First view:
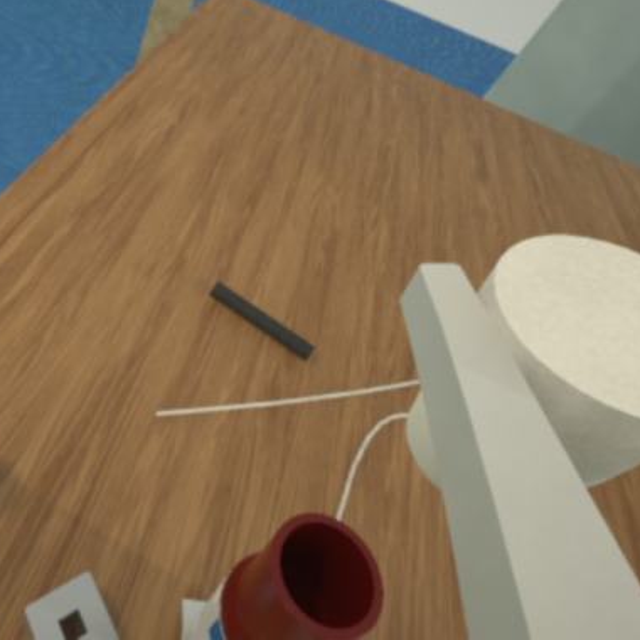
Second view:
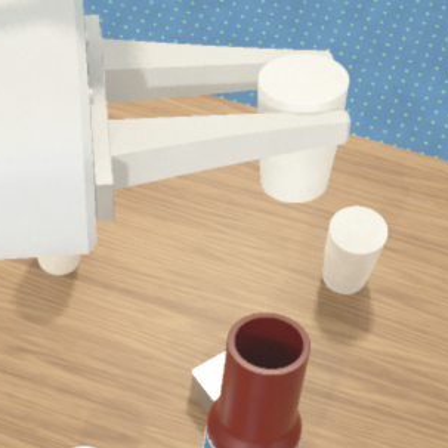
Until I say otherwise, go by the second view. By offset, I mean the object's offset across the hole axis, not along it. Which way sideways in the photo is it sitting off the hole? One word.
left
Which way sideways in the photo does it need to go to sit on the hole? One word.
right
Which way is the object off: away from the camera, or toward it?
away
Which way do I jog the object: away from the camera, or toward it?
toward
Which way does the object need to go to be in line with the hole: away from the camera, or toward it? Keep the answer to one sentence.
It needs to go toward the camera.
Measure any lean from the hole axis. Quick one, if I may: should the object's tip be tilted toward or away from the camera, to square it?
Away
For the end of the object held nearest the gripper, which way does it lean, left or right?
left
